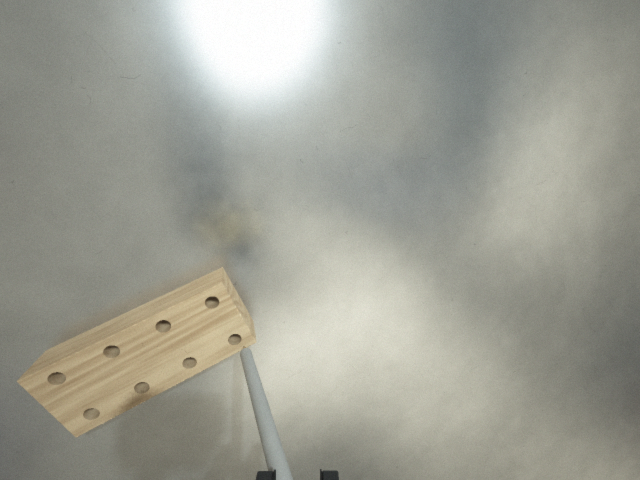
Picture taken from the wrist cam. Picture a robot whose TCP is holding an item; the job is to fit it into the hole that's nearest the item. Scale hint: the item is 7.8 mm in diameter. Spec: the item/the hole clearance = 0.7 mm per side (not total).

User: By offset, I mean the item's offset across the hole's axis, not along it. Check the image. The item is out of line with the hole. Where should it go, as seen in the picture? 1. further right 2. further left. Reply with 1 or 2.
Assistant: 2
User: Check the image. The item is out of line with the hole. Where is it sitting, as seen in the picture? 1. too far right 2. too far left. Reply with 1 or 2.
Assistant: 1
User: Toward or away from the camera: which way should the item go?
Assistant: Toward the camera
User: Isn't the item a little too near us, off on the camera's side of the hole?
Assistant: No
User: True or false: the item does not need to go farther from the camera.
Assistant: True
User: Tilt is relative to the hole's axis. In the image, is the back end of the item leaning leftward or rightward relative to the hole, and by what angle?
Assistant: Rightward, 5°
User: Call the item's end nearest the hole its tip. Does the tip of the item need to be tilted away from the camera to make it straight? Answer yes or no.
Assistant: no
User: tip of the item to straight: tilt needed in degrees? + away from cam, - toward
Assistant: -8°
